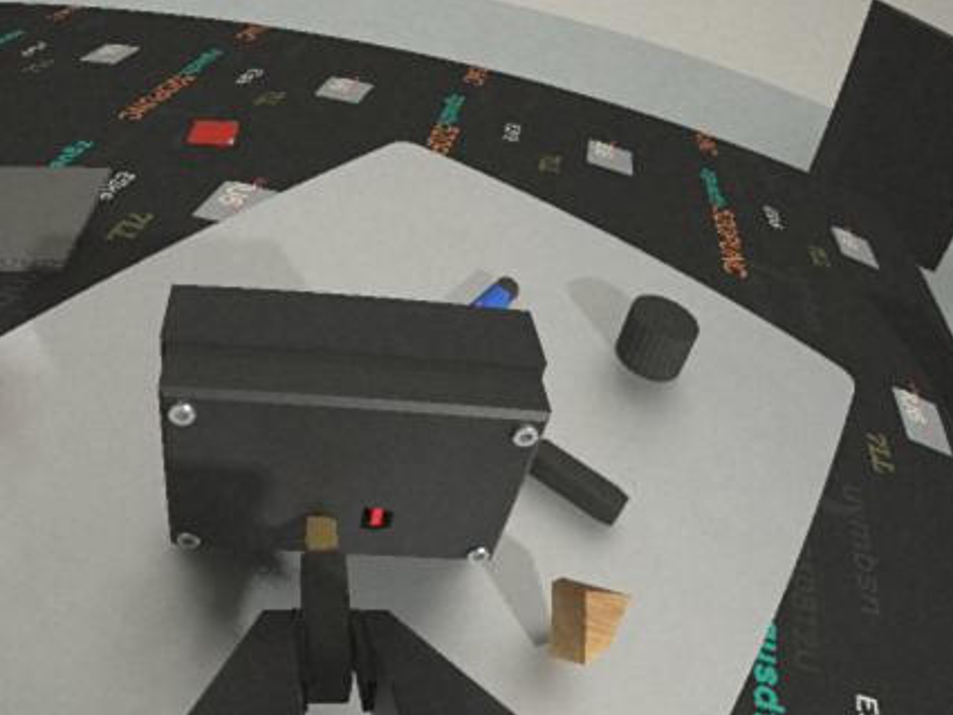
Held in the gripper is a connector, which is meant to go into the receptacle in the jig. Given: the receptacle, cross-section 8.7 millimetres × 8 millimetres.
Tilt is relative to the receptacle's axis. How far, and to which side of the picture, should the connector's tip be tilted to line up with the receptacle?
3° to the right
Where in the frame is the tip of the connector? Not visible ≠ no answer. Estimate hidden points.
(320, 526)
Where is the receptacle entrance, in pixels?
(376, 519)
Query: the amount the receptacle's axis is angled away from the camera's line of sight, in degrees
52 degrees
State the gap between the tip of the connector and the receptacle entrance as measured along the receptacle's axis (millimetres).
2 mm
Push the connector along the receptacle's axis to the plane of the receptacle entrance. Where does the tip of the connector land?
(320, 520)
